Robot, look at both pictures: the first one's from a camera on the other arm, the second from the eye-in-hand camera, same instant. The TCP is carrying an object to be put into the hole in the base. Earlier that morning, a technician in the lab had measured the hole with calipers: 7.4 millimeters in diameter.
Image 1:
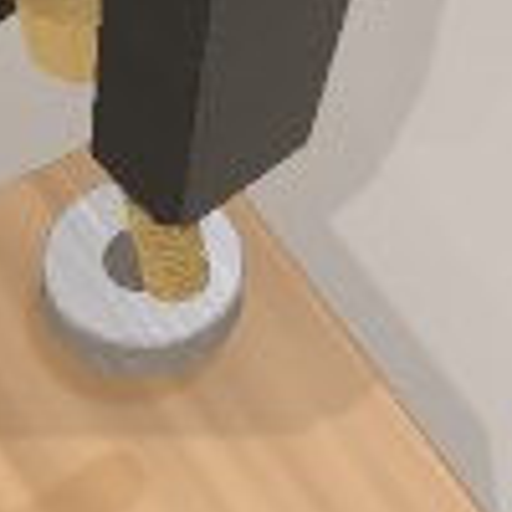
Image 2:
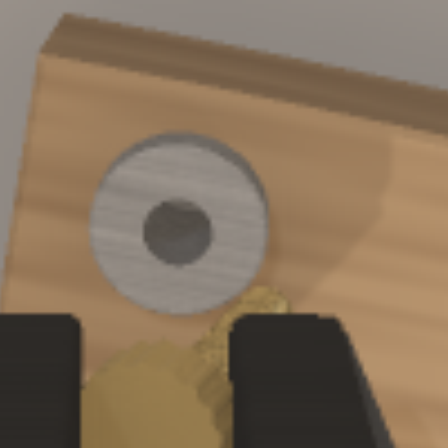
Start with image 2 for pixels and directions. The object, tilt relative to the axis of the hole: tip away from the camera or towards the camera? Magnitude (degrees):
2° towards

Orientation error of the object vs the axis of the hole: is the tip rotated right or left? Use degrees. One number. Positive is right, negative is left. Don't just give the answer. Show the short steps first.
Tip at (267, 312)
30 mm back along its center line: (154, 430)
If it were straight, that would be at (257, 442)
The difference has a component of 103.5 px left
At about 11.68 px/mm, that's 103.5 / 11.68 = 8.9 mm
Its rear end leans asin(8.9 / 30) = 17° that way, so its tip points right
Answer: 17

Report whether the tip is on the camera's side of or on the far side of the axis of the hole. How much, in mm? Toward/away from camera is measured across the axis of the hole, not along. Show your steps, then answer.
Image 2: tip at (267, 312), hole at (177, 232)
Image 1: tip at (178, 281), hole at (142, 258)
Let g be the gap along the axis, d the offset away from image 2's camera, and s the offset to the right in image 2
s ≈ 10.3 mm
In image 2 it looks 5.8 mm out along the axis: 0.33 g + 0.94 d - 0.08 s = 5.8
In image 1 it looks -2.0 mm out along the axis: 0.58 g - 0.45 d - 0.67 s = -2.0
Solving: g = 10.9 mm, d = 3.2 mm
Answer: 3.2 mm to the far side
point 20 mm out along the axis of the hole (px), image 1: (142, 118)
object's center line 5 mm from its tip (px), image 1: (168, 238)
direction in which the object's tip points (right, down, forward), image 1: [0.21, 0.59, 0.78]
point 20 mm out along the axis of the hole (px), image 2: (162, 301)
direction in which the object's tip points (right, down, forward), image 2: [0.41, -0.38, 0.83]
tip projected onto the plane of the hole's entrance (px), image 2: (270, 275)
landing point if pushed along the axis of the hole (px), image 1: (177, 352)
